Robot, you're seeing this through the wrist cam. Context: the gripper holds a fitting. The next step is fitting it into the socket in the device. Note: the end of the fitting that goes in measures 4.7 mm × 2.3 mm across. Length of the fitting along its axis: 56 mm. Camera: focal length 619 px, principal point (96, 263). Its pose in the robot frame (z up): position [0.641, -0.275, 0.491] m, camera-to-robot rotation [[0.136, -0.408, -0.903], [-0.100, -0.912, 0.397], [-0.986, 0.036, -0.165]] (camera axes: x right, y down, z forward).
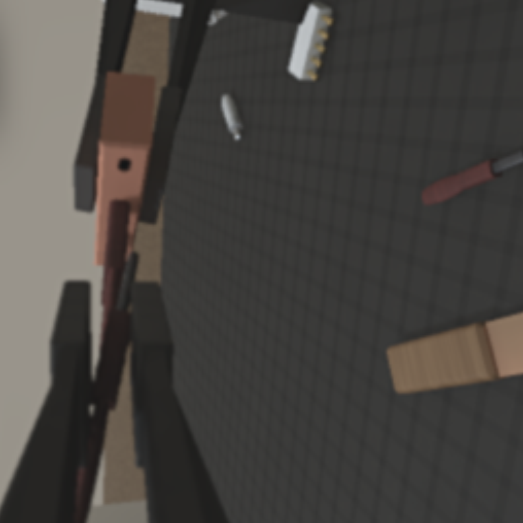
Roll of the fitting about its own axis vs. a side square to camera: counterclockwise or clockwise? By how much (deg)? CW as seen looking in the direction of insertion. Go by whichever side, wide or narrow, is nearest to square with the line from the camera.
Unclear from this view: probably between 20° clockwise and 19° counterclockwise. A closer look or another angle would help.
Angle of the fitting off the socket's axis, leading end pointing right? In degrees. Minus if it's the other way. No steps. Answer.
7
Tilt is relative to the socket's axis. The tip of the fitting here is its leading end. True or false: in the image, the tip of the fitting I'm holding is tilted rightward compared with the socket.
True
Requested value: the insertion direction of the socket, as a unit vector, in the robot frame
[0.00, 0.98, -0.19]
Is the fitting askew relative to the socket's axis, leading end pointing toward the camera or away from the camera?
Away
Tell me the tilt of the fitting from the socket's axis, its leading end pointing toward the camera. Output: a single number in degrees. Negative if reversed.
-4
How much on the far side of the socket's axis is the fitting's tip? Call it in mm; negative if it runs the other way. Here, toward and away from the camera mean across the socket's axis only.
4.3
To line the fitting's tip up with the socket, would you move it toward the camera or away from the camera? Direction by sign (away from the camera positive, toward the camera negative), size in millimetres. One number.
-4.3
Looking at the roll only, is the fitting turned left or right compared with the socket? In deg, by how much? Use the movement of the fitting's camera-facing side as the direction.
Unclear from this view: somewhere between 22° left and 17° right. A closer look or another angle would help.
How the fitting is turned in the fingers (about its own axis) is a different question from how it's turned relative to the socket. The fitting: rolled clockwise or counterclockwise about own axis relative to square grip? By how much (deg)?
Unclear from this view: somewhere between 28° clockwise and 11° counterclockwise. I'd look again from closer, or from another side.
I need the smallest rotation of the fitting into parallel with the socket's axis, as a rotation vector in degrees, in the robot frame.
[8, -1, -3]
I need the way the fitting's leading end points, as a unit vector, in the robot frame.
[-0.05, 0.95, -0.32]
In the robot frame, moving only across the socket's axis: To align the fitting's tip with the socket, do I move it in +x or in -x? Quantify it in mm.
+x, 3.7 mm
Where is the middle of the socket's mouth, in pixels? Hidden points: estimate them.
(124, 164)
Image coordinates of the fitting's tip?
(134, 256)
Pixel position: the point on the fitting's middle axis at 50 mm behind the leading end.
(80, 504)
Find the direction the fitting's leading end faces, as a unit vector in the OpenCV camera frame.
[0.21, -0.86, 0.47]
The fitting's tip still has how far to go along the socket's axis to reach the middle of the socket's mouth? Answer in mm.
19.9 mm
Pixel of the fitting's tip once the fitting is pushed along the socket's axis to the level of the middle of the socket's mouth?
(139, 176)
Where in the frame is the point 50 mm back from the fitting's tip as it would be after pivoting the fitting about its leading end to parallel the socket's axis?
(116, 511)
